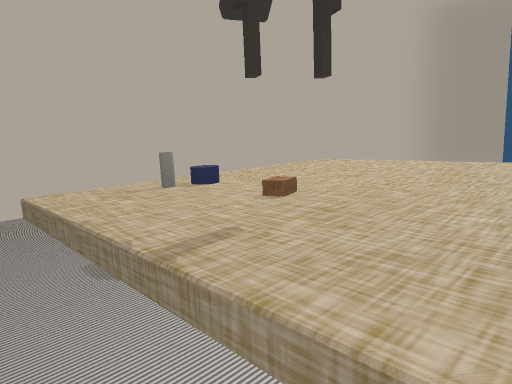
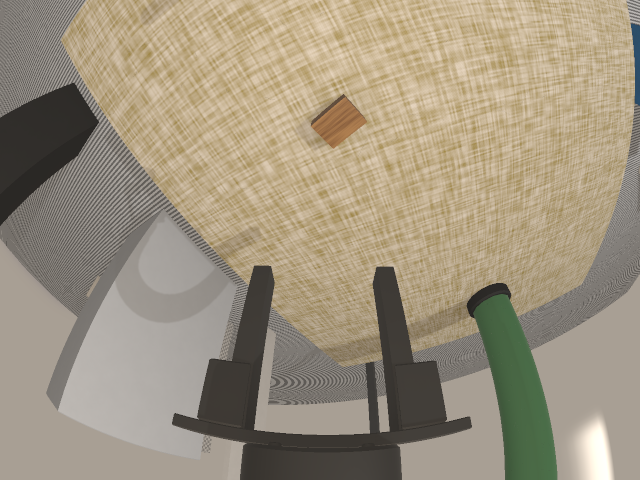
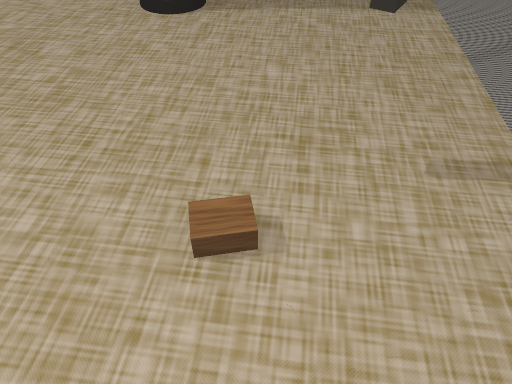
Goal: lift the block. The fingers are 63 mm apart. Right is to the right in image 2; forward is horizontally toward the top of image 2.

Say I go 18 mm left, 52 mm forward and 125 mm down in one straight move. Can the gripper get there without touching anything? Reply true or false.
false
